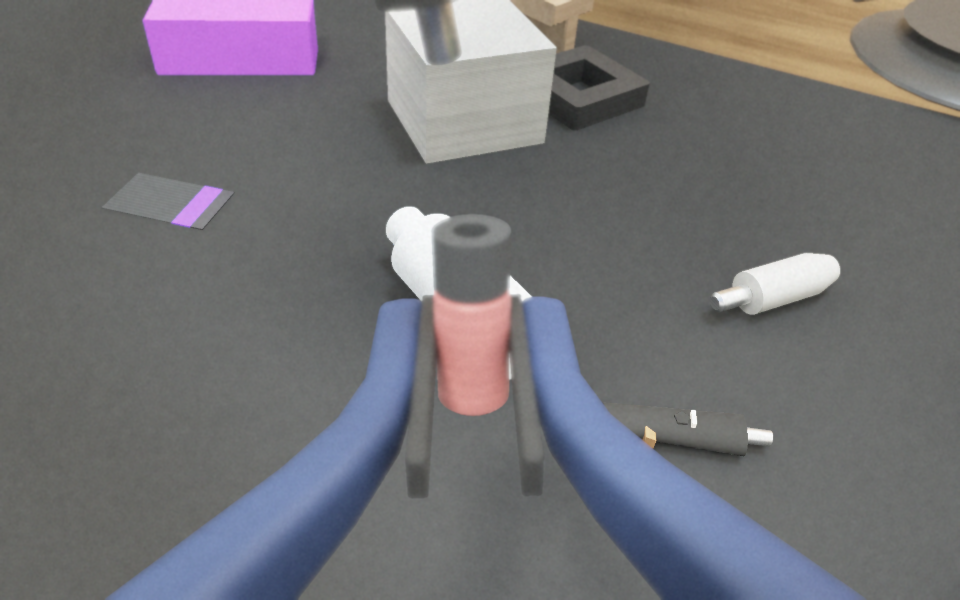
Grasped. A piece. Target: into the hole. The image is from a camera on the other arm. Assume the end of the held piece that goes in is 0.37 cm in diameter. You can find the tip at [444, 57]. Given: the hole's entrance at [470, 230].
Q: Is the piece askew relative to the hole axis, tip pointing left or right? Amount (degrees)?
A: right, 10°

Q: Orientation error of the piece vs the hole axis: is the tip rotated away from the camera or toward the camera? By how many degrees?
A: away, 10°

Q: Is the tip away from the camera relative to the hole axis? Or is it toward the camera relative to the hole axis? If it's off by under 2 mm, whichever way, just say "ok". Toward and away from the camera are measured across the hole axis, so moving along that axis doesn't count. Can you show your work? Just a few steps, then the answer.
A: Tip at [444, 57], hole at [470, 230]
Gap along the axis ≈ 19.6 mm
Pushed straight in, it lands at [449, 231]
Its miss has a component of 1.1 px toward the camera
Scale that way ≈ 3.55 px/mm
Offset = 1.1 / 3.55 = 0.3 mm
Final answer: ok
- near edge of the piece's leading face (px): [444, 64]
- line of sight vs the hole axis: 66°
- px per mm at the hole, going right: 8.6
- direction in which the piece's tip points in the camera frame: [0.17, 0.76, 0.63]
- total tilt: 14°
